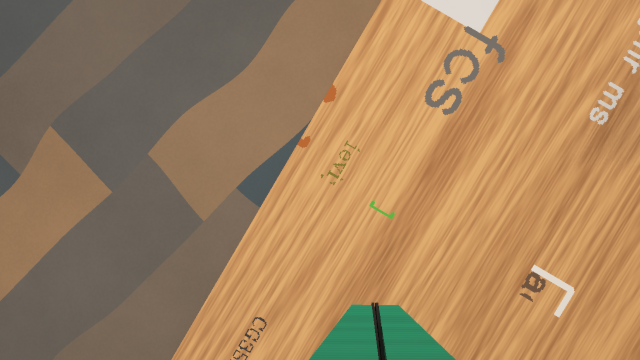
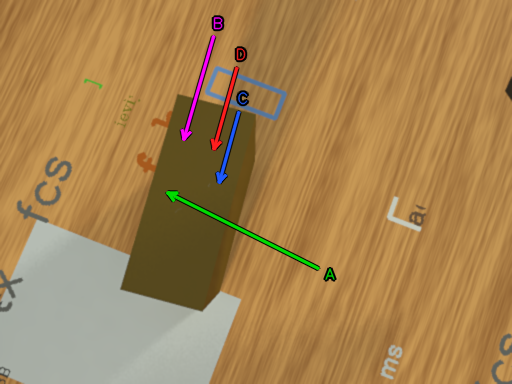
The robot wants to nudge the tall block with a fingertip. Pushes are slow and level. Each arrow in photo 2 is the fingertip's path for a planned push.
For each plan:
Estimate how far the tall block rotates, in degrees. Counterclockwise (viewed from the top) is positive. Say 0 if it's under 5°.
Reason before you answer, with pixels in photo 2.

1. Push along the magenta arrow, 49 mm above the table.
Center of mass: (202, 210)
Path: (213, 36) to (183, 139)
Looking along the push, its line passes 12 mm right of the center of mass.
Pushing on the right turns it counterclockwise.
Answer: 9
